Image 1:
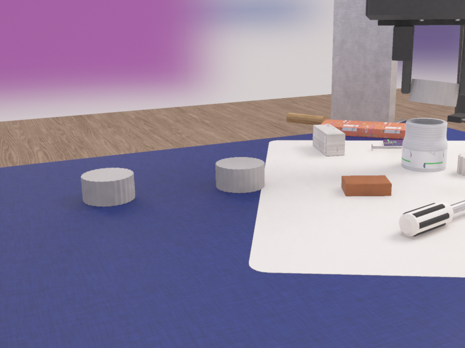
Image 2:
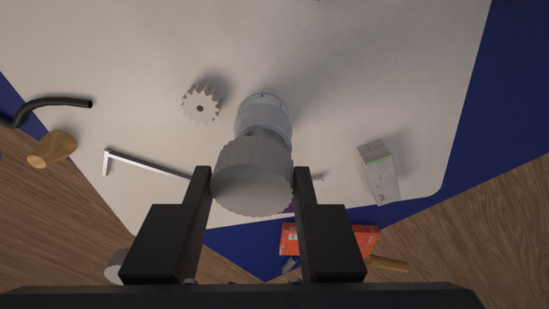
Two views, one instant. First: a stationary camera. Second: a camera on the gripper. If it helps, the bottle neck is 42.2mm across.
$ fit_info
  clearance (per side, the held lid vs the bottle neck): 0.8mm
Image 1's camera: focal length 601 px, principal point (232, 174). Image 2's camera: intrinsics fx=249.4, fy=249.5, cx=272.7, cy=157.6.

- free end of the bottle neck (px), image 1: (426, 121)
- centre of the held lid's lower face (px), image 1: (431, 103)
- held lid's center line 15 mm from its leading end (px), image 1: (434, 89)
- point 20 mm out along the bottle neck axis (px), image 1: (427, 102)
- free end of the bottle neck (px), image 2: (262, 149)
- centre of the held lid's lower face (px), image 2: (256, 165)
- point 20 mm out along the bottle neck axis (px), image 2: (262, 166)
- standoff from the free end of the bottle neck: 19.3 mm
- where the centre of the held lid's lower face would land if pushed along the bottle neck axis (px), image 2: (256, 148)
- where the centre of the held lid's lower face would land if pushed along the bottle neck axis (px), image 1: (430, 121)
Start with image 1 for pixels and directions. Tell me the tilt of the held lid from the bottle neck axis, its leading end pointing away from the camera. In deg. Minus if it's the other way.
-8.4
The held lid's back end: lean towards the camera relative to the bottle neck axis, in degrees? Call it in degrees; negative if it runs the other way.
-8.4
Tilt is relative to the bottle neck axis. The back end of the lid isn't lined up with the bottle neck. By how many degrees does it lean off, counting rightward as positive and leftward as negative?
+5.5°
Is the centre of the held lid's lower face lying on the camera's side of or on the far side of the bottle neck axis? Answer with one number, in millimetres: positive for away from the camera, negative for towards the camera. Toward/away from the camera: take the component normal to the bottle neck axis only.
-0.8
